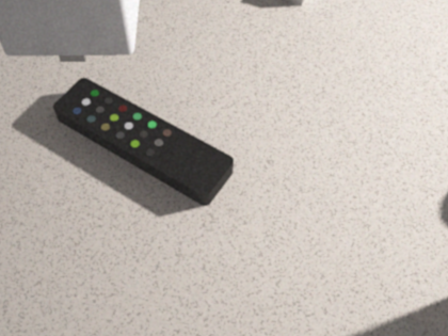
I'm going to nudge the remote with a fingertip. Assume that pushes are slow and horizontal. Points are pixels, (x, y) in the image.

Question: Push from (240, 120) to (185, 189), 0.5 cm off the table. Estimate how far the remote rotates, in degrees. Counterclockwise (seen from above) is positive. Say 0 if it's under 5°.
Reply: -27
